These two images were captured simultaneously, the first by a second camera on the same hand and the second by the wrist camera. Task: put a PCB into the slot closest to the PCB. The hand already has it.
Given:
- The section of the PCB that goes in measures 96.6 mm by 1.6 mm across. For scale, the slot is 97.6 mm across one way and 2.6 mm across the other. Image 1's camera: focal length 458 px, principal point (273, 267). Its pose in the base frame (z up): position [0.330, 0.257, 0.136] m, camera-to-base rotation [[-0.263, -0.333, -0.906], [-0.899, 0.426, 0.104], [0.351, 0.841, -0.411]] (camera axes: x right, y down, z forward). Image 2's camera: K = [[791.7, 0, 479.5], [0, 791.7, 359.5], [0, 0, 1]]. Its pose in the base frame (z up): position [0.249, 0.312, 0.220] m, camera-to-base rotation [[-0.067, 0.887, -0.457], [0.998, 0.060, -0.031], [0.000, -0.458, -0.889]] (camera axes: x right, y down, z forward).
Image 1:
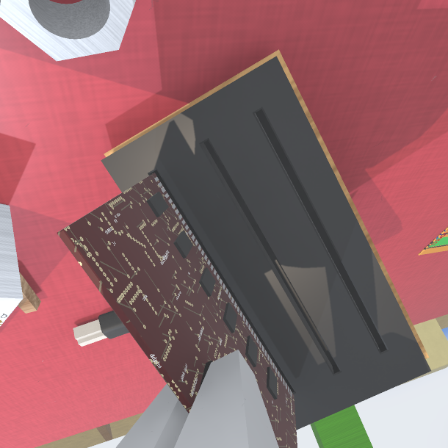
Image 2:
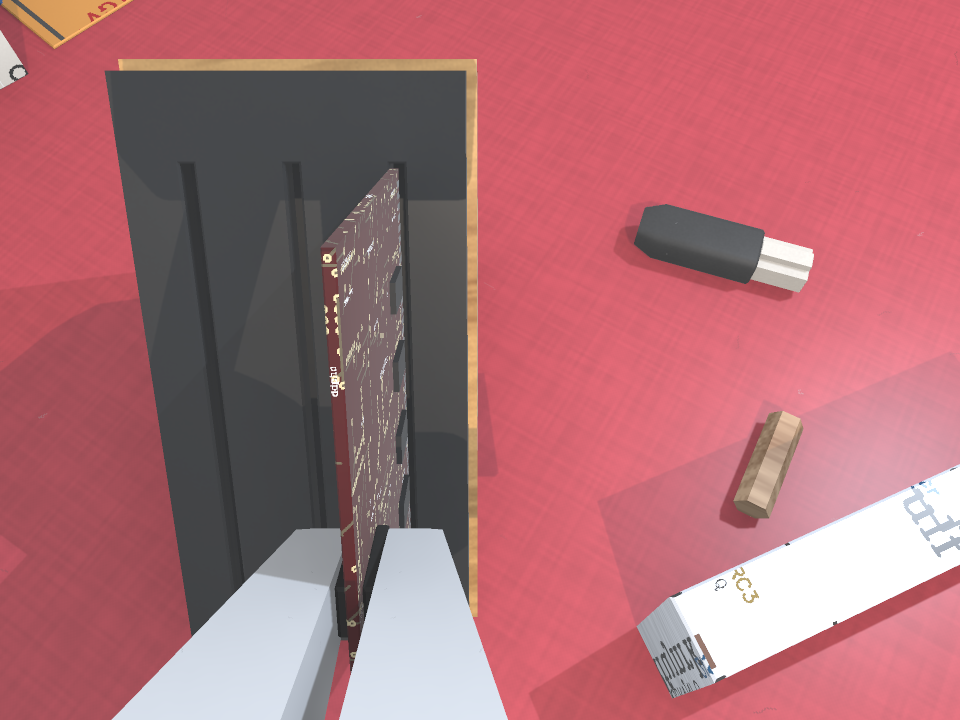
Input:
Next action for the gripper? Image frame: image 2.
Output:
It's lined up and straight, so push it straight in.
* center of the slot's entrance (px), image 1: (228, 292)
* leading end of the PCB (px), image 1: (228, 294)
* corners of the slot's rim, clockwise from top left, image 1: (152, 177), (158, 174), (292, 389), (287, 392)
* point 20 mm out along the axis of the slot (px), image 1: (222, 317)
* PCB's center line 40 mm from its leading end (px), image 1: (215, 354)
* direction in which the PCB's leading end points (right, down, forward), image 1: [0.00, -0.35, 0.94]
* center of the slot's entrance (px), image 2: (405, 404)
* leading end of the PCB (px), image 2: (402, 409)
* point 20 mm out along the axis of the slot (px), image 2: (395, 448)
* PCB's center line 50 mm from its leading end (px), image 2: (372, 549)
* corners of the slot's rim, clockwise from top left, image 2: (390, 172), (404, 172), (417, 595), (406, 595)
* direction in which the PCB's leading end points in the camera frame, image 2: [0.00, -0.35, 0.94]
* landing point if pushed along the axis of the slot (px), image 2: (404, 404)
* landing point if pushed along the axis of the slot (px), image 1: (229, 292)
